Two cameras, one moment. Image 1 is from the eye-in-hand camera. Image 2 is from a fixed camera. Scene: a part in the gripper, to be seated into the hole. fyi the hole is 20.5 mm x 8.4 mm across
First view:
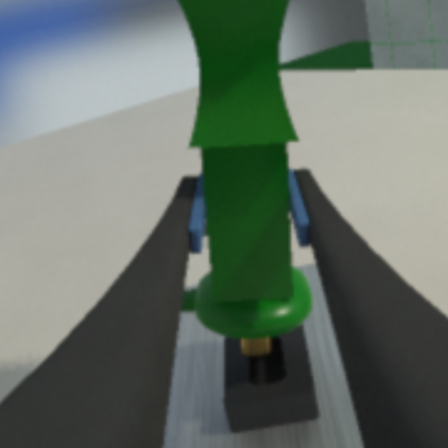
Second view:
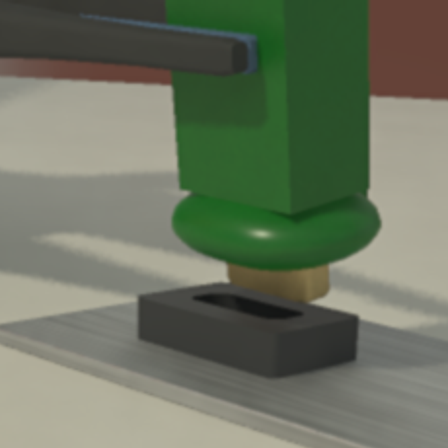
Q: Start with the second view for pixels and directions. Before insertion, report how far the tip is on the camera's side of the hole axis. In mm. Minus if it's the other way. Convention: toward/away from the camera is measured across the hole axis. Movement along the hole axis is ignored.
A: +2

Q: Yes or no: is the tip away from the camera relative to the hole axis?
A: no

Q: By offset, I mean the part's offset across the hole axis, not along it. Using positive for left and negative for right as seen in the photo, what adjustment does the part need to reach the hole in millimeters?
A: +5 mm

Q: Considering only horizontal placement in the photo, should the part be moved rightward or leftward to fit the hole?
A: It should be moved leftward.

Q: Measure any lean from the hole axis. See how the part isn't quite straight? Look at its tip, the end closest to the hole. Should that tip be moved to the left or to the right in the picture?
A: Left

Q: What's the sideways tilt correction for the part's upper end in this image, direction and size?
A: Right, 4.6°

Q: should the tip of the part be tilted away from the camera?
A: no
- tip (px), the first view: (255, 336)
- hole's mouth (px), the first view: (266, 359)
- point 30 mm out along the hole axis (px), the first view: (241, 242)
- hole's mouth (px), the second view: (246, 305)
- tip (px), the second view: (277, 288)
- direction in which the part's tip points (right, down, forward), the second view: [0.04, 0.87, 0.50]
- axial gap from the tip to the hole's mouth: 3 mm
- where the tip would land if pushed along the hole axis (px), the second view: (276, 310)
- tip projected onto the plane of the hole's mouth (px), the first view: (258, 349)
